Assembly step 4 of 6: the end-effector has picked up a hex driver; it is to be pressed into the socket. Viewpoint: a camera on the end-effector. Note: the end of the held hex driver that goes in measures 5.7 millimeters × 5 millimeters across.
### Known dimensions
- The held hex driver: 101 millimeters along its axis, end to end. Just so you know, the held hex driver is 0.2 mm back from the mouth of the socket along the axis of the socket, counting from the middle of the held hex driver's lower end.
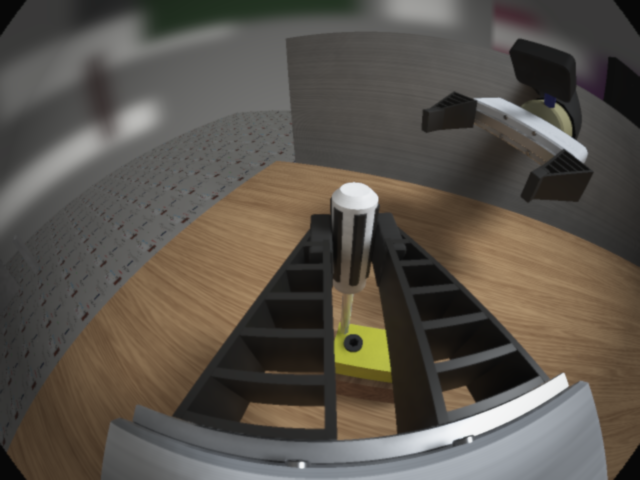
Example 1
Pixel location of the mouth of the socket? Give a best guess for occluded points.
(353, 342)
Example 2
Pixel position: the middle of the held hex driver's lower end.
(344, 331)
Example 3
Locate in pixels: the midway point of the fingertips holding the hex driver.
(351, 233)
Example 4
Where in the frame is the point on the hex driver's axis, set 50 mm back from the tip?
(348, 283)
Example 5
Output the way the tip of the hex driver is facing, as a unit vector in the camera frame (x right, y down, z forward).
[0.03, 0.76, 0.65]
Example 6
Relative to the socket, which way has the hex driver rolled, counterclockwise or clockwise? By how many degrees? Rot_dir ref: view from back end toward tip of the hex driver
Can't tell exactly from this view: probably between 0° and 30° counterclockwise. A closer look or another angle would help.
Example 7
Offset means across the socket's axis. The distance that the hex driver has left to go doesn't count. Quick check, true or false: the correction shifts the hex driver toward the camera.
True
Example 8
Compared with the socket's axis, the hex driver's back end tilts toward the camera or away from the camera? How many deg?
0°
